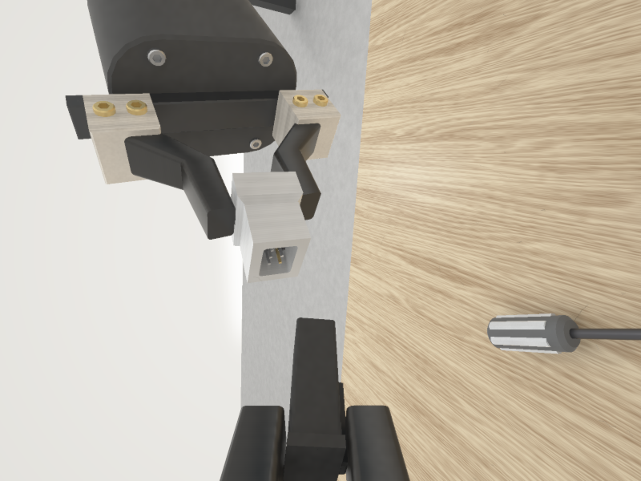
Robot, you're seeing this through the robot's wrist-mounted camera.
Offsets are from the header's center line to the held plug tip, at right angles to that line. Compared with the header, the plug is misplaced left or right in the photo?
Right
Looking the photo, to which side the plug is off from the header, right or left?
Right
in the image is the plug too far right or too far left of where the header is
too far right
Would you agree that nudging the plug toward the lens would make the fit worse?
No
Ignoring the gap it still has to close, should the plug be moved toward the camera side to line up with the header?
Yes
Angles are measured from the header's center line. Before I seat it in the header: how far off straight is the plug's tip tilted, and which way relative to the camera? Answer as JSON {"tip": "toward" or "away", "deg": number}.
{"tip": "away", "deg": 24.7}
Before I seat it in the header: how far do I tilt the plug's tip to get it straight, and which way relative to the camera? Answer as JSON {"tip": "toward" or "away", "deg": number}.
{"tip": "toward", "deg": 24.7}
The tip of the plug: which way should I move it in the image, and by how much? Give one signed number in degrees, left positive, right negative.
13.6°
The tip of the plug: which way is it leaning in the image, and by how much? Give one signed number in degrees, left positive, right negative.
-13.6°
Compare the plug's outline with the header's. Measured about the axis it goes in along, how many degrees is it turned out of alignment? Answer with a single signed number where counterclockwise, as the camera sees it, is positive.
+4.6 degrees
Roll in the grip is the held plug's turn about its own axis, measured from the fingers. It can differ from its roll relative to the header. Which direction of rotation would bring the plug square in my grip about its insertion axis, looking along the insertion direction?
Counterclockwise
